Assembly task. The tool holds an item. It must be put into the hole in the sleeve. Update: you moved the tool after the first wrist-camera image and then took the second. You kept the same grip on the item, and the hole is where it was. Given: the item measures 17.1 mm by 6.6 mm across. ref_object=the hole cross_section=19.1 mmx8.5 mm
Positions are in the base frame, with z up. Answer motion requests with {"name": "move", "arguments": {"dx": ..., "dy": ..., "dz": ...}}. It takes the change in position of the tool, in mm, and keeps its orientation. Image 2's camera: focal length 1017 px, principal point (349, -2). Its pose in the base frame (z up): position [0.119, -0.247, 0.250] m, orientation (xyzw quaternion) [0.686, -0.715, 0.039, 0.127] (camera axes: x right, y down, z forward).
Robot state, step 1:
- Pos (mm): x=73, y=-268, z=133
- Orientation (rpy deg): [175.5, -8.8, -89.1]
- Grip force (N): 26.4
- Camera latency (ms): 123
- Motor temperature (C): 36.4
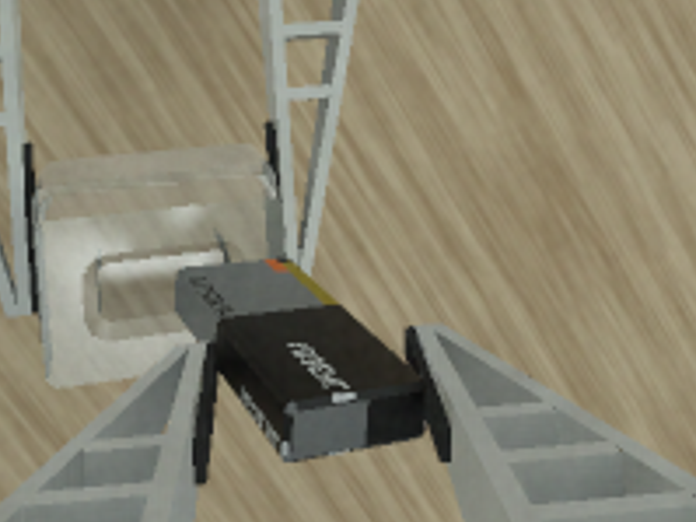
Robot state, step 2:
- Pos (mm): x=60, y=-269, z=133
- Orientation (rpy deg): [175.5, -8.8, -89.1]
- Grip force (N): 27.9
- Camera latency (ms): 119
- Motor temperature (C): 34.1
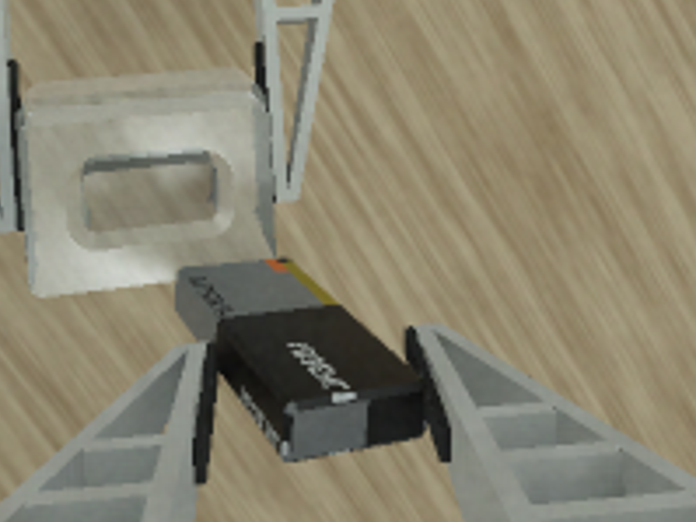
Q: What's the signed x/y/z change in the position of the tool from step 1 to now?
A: x=-13, y=-1, z=0

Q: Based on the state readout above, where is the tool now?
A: x=60, y=-269, z=133

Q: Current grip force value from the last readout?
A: 27.9 N

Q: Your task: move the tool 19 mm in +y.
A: {"name": "move", "arguments": {"dx": 0, "dy": 19, "dz": 0}}
